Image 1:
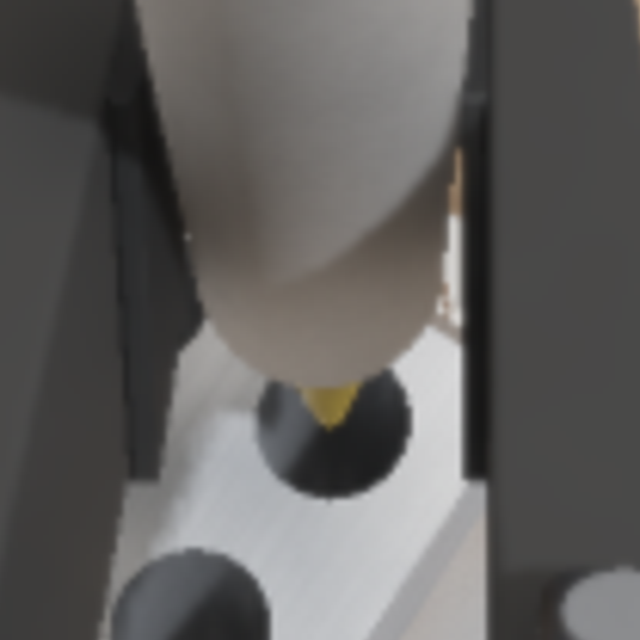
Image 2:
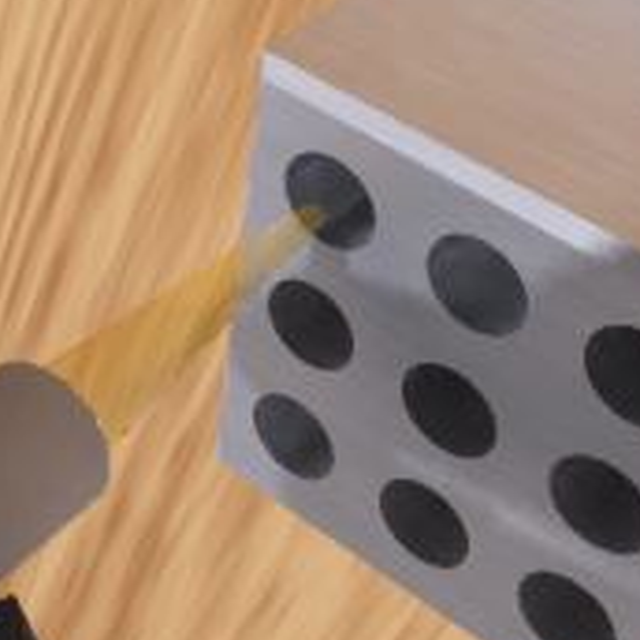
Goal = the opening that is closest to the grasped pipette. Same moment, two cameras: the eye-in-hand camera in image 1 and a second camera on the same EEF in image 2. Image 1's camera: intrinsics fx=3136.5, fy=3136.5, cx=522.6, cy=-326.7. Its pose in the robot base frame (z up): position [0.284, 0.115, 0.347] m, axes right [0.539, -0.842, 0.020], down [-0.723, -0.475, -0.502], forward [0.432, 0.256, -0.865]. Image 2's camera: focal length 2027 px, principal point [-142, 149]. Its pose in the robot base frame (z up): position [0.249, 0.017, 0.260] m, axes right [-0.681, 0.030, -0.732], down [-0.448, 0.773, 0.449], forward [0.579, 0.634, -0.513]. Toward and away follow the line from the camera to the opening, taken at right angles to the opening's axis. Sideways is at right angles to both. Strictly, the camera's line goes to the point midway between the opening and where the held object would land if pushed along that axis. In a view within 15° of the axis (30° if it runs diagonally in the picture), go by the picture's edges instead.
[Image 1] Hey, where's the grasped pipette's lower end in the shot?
[330, 412]

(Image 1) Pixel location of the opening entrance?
[333, 421]

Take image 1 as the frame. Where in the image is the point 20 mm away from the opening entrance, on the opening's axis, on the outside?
[324, 337]

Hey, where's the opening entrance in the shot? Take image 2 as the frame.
[329, 201]

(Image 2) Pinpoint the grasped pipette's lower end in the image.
[316, 212]

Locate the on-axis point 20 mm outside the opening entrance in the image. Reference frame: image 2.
[209, 292]

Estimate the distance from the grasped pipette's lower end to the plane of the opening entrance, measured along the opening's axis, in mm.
2.2 mm

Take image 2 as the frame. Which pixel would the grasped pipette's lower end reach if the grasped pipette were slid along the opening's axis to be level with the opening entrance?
[329, 202]

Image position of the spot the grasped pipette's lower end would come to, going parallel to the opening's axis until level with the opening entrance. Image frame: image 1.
[331, 420]

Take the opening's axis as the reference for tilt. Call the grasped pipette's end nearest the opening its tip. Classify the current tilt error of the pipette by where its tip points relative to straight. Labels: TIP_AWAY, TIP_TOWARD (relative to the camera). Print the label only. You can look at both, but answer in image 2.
TIP_AWAY

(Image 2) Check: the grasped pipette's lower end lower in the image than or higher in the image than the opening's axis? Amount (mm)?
Lower, 0.1 mm

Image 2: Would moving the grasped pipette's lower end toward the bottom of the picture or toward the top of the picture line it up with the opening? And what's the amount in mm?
Up, 0.1 mm

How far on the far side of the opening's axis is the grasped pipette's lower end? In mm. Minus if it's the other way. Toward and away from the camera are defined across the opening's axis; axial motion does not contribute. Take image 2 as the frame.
0.1

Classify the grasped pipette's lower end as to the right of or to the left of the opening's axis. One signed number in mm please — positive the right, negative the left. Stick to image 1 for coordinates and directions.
-0.2
